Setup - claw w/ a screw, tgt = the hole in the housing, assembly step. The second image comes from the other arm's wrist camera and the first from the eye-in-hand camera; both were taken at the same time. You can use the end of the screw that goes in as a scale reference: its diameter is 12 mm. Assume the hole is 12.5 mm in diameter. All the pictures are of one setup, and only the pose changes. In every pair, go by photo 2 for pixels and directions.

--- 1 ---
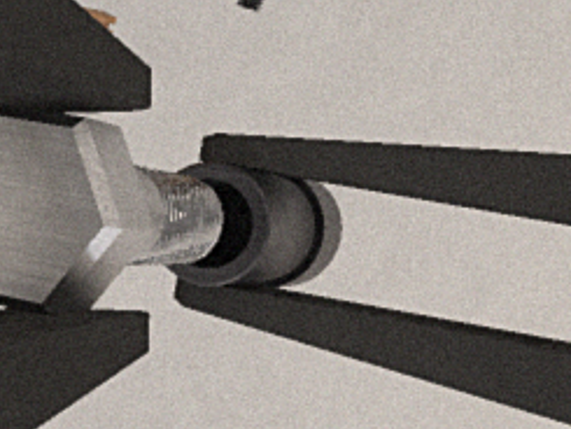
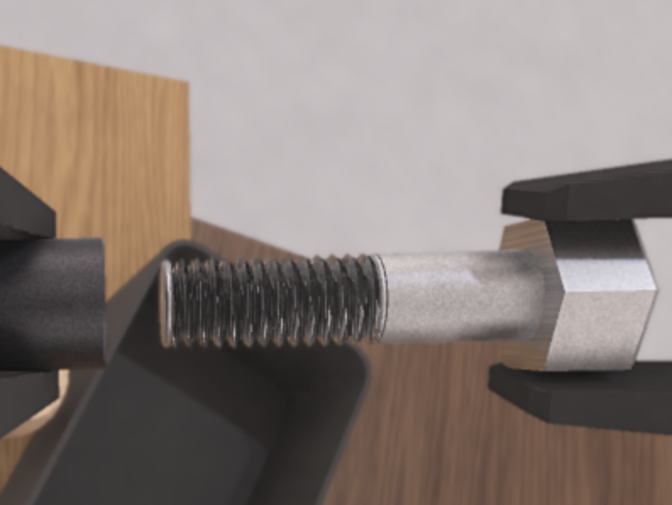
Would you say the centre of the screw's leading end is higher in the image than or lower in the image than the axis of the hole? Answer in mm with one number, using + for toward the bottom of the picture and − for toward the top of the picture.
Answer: 0.2

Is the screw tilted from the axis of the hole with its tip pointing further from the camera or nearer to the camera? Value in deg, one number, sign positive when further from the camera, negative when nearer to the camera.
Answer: 0
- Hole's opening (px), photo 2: (105, 303)

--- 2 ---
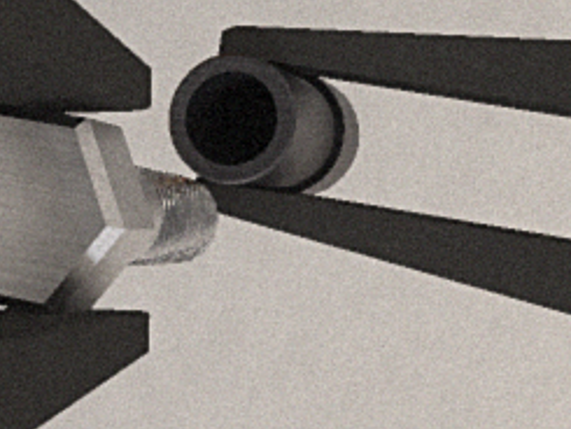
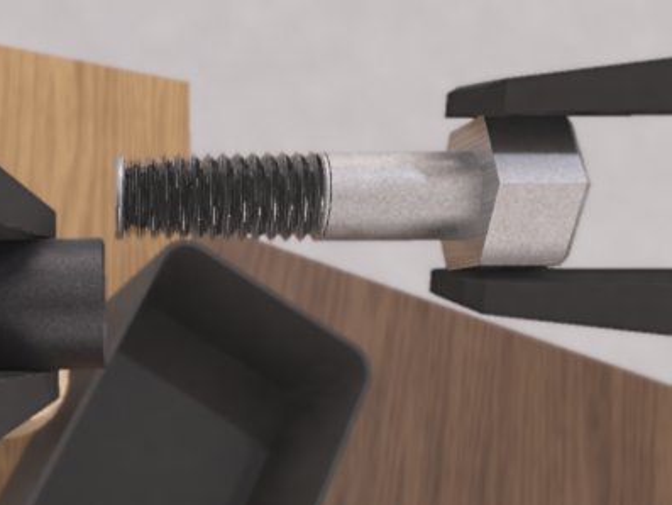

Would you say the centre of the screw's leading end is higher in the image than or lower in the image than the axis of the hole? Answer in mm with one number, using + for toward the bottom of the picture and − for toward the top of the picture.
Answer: -13.9

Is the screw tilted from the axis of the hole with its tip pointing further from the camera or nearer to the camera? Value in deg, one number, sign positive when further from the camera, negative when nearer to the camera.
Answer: 0
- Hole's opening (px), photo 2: (105, 303)

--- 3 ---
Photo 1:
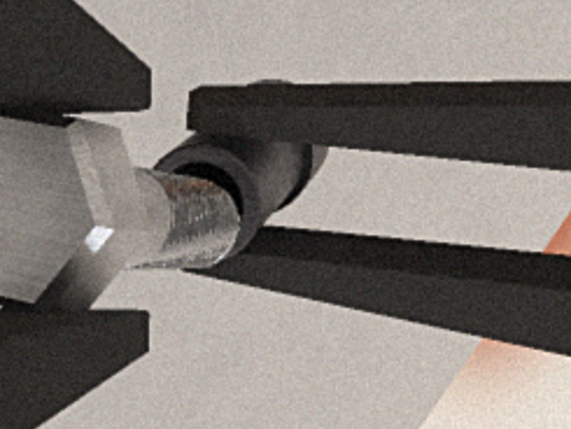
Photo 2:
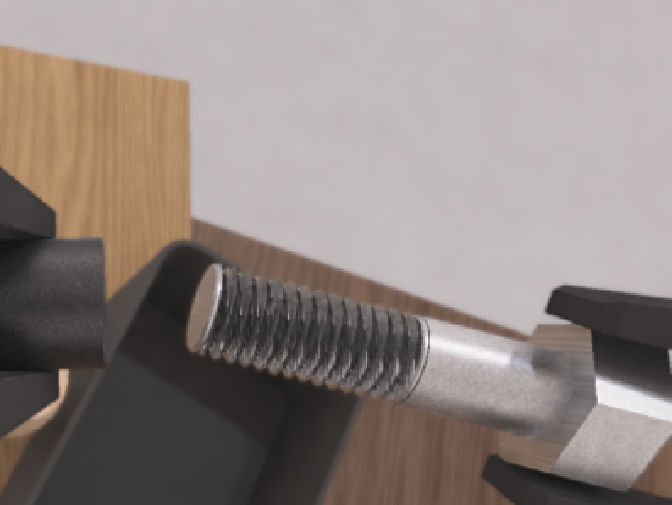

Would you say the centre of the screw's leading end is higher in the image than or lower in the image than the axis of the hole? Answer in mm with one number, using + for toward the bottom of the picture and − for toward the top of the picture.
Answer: 0.8

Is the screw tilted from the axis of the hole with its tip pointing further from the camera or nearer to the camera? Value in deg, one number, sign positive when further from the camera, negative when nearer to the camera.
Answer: -6
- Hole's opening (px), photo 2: (105, 303)
